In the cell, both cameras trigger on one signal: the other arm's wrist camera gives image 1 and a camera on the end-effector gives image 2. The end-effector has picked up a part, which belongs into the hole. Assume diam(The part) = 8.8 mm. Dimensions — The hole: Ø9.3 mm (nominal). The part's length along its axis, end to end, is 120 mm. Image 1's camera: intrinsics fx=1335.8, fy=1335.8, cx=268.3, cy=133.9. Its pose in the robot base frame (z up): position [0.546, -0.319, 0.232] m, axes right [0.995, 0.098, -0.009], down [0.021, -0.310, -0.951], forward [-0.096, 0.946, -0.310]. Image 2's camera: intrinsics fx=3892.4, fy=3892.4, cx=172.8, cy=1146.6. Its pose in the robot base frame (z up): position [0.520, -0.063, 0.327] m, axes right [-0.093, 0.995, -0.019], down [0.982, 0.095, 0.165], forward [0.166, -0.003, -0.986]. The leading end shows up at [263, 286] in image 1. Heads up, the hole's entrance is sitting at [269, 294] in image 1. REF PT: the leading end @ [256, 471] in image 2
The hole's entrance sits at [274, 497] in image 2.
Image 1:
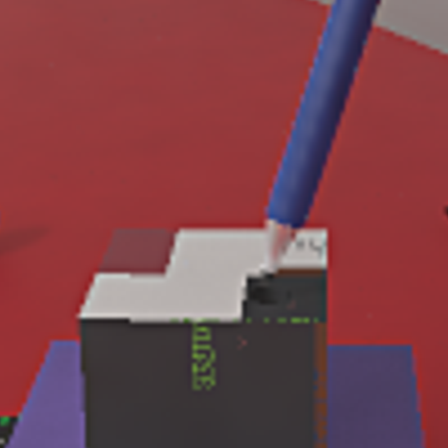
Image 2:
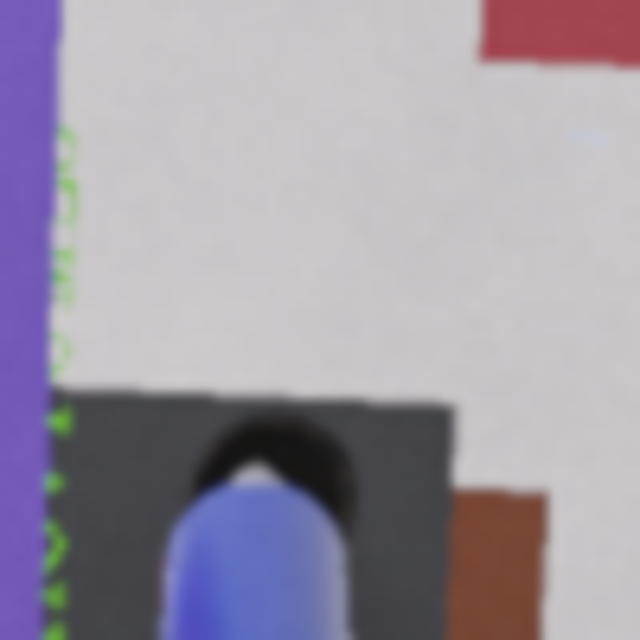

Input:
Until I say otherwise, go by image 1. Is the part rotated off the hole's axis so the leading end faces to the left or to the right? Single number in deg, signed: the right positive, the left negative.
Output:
-17.3

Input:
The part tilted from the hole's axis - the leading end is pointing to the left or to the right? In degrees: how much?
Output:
Left, 17.3°

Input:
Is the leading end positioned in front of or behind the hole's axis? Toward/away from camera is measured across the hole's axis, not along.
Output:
In front

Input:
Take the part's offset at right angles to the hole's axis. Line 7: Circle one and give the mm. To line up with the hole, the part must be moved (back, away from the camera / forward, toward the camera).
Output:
Back, away from the camera, 1.0 mm

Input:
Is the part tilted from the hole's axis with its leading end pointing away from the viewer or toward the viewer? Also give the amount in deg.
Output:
Away, 0.3°

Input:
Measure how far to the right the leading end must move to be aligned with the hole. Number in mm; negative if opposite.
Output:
1.4

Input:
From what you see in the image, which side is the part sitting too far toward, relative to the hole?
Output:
The left
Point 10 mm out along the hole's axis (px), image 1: [269, 251]
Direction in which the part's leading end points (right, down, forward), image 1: [-0.29, 0.91, 0.30]
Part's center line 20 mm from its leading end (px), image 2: [255, 591]
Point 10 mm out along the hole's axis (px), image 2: [275, 497]
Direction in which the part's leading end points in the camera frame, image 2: [0.02, -0.45, 0.89]
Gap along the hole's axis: 2.4 mm
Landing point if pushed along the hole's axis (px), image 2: [256, 472]
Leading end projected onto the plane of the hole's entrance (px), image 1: [263, 296]

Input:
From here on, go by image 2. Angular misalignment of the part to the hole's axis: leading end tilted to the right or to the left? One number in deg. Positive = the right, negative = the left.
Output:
0.1

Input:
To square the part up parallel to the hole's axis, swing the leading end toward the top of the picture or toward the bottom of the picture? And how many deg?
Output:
Down, 17.3°

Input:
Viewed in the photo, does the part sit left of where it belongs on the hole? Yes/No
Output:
Yes

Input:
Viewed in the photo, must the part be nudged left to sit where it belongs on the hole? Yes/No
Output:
No

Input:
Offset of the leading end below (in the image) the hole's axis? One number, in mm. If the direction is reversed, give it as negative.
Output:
-1.3

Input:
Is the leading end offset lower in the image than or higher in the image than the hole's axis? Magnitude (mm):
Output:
Higher, 1.3 mm
